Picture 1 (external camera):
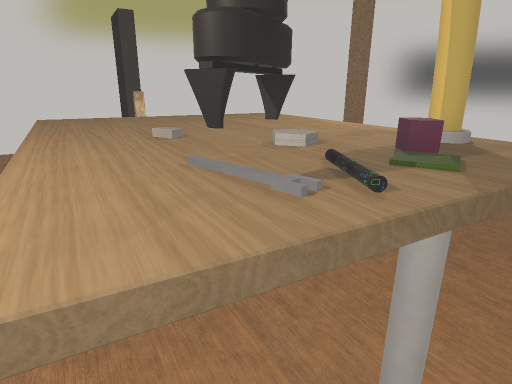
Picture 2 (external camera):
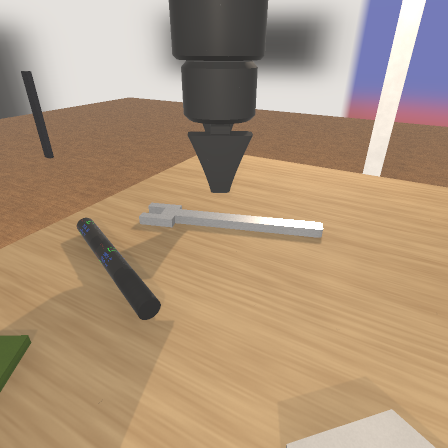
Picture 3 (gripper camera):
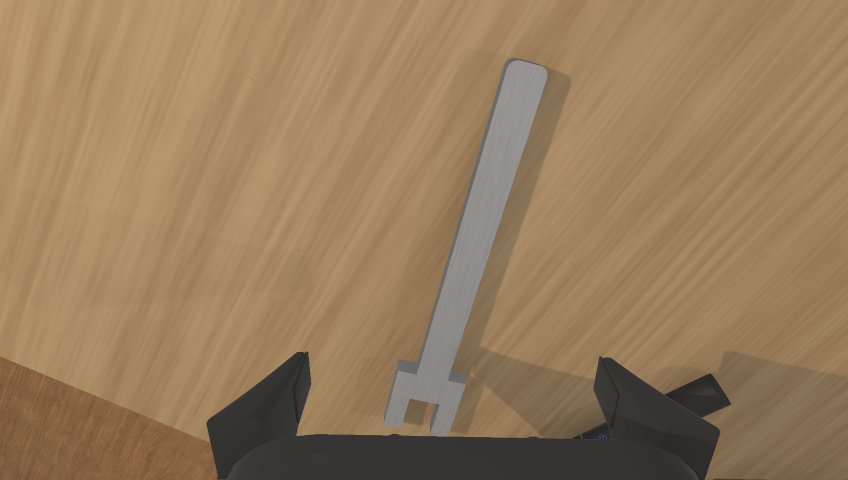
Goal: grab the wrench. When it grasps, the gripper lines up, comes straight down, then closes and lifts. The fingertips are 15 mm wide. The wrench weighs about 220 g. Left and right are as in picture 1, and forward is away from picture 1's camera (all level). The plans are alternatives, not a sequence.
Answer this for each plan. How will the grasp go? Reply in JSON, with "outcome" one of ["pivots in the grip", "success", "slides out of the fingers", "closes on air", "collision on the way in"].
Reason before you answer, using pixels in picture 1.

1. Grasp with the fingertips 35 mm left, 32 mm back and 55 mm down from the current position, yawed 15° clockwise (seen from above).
Open fingertips: [162, 195] and [248, 175]
Their height above the table: 2 mm
Way in: a finger hits the wrench at [253, 170].
Answer: {"outcome": "collision on the way in"}

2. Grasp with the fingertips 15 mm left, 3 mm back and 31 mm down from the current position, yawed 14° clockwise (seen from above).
Open fingertips: [190, 161] and [265, 148]
Their height above the table: 26 mm
Way in: clear.
Between the pads: nothing. They close 17 mm short of it.
Answer: {"outcome": "closes on air"}
